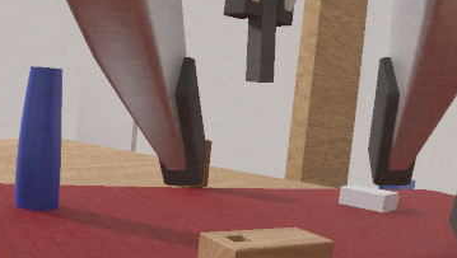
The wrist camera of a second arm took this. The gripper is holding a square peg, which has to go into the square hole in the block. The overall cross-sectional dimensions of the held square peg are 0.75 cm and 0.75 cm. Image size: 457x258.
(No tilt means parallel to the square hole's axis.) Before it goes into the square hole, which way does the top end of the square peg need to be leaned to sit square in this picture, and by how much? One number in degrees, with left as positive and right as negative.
-4°

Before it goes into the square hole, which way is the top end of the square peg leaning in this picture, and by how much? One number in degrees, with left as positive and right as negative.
4°

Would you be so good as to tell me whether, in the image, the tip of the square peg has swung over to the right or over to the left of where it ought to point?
It has swung 4° over to the right.

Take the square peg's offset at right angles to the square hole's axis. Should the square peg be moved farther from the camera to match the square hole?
No

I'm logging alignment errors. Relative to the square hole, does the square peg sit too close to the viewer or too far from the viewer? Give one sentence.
It sits too far from the viewer.

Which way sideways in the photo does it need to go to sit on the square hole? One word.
left

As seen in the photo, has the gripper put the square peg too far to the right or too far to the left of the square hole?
It has put it too far to the right.
